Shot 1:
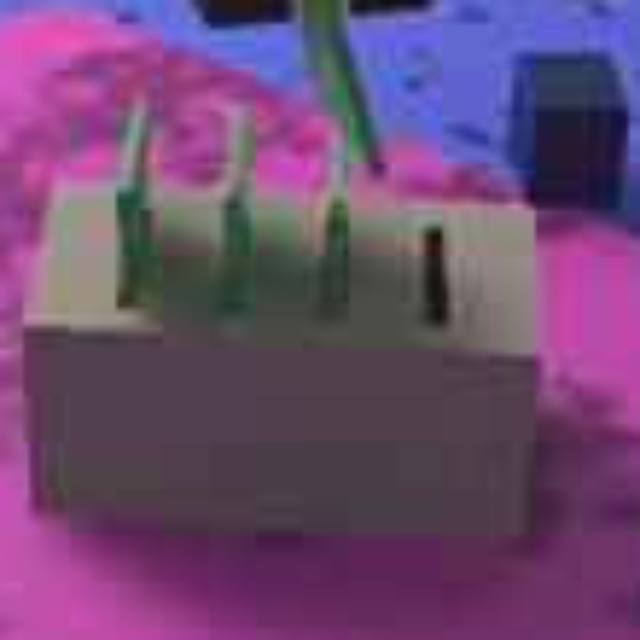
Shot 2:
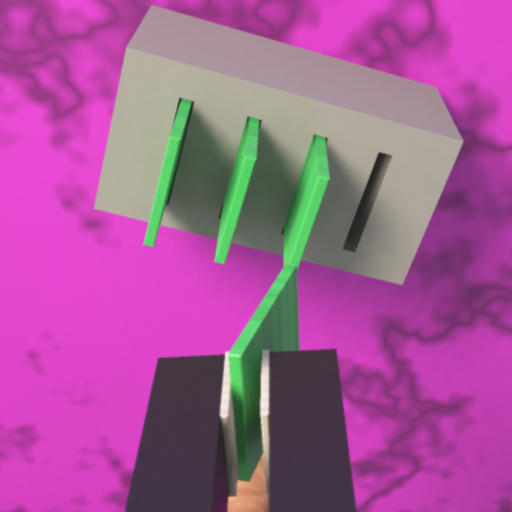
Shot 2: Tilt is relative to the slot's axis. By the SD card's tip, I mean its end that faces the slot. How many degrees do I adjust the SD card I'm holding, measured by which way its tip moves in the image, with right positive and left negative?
-16°
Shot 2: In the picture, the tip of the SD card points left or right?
right
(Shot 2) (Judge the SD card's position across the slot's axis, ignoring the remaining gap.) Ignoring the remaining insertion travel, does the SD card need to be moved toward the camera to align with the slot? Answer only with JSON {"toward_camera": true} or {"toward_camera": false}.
{"toward_camera": true}
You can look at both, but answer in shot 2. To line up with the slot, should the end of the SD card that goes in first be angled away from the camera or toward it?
toward
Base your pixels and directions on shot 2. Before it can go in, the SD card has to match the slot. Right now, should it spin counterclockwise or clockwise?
clockwise
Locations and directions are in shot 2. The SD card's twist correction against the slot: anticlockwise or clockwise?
The twist correction is clockwise.
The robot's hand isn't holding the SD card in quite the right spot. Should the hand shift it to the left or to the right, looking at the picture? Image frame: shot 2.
It should shift it to the right.
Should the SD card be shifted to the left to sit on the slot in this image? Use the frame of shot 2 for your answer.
No
